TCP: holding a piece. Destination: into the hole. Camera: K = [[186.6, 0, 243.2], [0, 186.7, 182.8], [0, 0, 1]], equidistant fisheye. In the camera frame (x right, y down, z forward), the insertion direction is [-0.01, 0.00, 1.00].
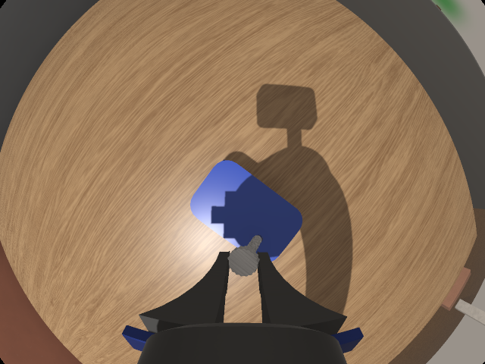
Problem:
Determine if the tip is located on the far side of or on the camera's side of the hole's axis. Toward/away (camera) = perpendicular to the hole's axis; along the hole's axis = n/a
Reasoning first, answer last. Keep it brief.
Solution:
Tip at [257, 239], hole at [258, 239]
Gap along the axis ≈ 6.5 mm
Pushed straight in, it lands at [256, 237]
Its miss has a component of 2.2 px towards the camera
Scale that way ≈ 1.05 px/mm
Offset = 2.2 / 1.05 = 2.1 mm
Final answer: camera's side
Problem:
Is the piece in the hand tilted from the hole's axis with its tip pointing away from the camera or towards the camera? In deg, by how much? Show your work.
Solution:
Tip at [257, 239]
50 mm back along its center line: [242, 262]
If it were straight, that would be at [263, 263]
The difference has a component of 5.1 px towards the camera
At about 1.46 px/mm, that's 5.1 / 1.46 = 3.5 mm
Its rear end leans asin(3.5 / 50) = 4° that way, so its tip points away from the camera
Final answer: away, 4°
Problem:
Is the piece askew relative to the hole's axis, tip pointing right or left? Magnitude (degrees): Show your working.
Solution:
Tip at [257, 239]
50 mm back along its center line: [242, 262]
If it were straight, that would be at [263, 263]
The difference has a component of 20.3 px left
At about 1.66 px/mm, that's 20.3 / 1.66 = 12.2 mm
Its rear end leans asin(12.2 / 50) = 14° that way, so its tip points right
Final answer: right, 14°
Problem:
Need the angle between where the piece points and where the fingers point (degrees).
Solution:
20°
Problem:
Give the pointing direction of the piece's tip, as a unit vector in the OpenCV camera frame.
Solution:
[0.25, 0.00, 0.97]
